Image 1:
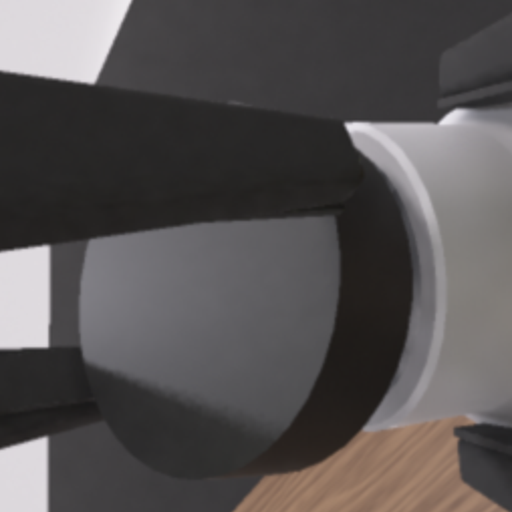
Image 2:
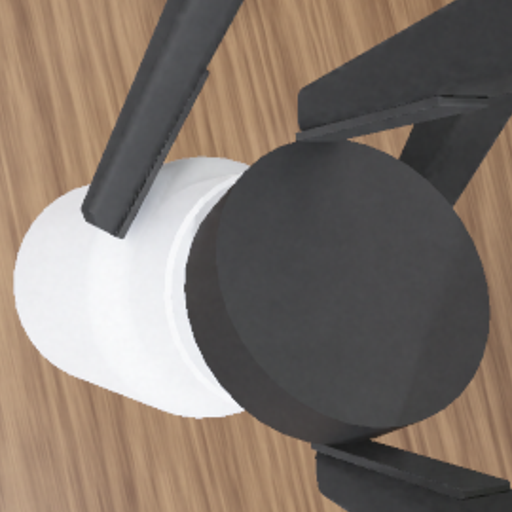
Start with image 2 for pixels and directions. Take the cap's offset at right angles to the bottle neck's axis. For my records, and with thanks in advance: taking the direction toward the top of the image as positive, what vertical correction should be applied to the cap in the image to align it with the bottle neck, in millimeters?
+2 mm
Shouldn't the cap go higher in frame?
Yes
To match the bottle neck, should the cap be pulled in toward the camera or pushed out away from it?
Pulled in
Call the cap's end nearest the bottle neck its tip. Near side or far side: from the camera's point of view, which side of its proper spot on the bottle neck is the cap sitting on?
Far side
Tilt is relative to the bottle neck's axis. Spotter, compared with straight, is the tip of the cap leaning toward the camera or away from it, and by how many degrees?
Away from the camera, 3°
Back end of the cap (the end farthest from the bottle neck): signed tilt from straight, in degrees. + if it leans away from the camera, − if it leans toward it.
-3°
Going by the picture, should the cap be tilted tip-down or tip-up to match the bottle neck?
tip-up
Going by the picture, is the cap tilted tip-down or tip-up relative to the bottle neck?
tip-down
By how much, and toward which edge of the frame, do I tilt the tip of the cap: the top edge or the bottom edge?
20° toward the top edge
